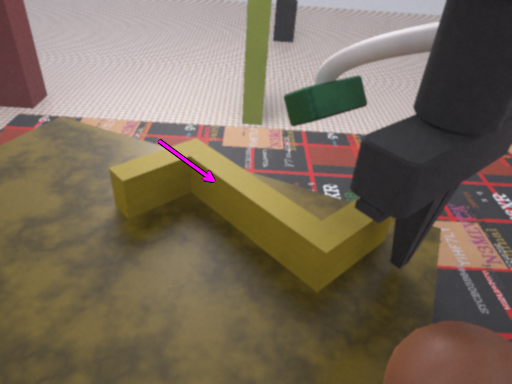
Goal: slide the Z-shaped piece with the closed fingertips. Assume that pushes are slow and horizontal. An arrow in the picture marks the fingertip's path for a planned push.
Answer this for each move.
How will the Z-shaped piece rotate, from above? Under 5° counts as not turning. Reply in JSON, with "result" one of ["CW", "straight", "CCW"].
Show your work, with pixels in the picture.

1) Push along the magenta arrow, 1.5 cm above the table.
Center of mass: (248, 204)
Path: (159, 141) to (212, 180)
Looking along the push, its line passes 0.1 cm left of the center of mass.
That leaves almost no lever to turn it.
Answer: {"result": "straight"}
